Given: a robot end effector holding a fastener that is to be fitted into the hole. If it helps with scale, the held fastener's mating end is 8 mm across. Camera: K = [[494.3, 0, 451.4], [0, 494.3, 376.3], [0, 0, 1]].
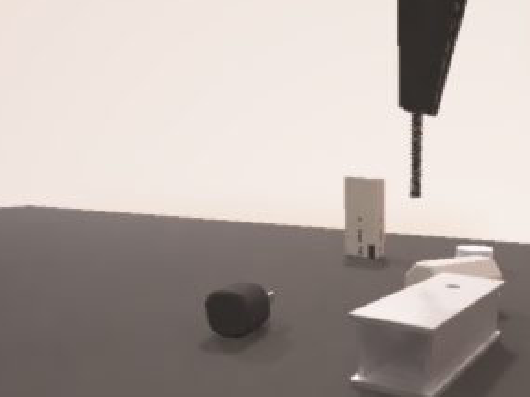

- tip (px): (415, 198)
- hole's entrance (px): (453, 286)
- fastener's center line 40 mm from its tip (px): (417, 117)
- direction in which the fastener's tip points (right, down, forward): [-0.05, 0.91, 0.41]
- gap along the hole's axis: 42.8 mm
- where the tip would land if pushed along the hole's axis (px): (413, 274)
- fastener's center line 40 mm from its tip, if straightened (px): (417, 118)
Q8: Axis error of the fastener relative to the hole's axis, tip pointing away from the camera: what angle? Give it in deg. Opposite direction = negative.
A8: 1
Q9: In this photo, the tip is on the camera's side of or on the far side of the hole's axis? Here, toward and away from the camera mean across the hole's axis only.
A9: far side
